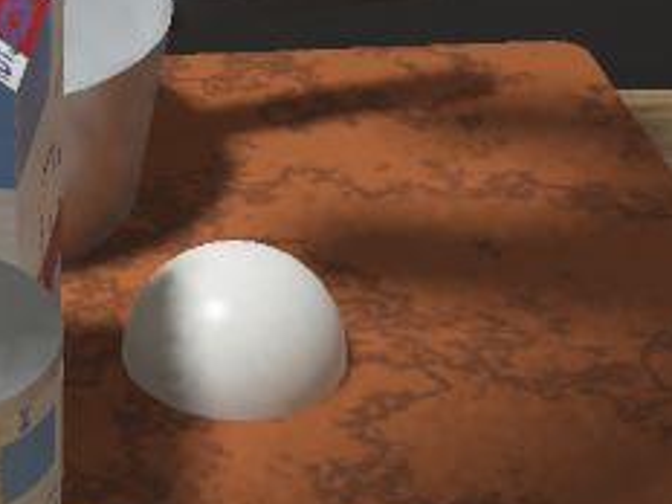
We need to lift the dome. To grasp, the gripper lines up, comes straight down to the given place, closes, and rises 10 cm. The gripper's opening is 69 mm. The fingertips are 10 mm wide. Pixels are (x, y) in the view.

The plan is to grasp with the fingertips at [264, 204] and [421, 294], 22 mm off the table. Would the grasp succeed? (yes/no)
no
